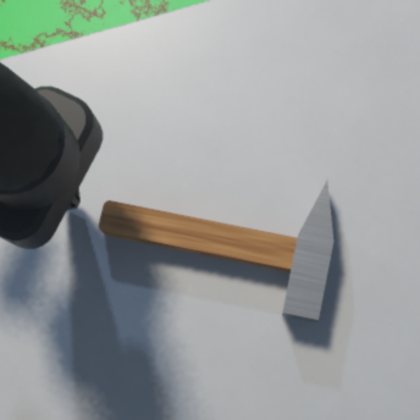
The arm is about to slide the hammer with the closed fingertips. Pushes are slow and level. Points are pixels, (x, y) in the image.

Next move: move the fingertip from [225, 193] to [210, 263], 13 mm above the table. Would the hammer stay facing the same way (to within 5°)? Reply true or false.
false
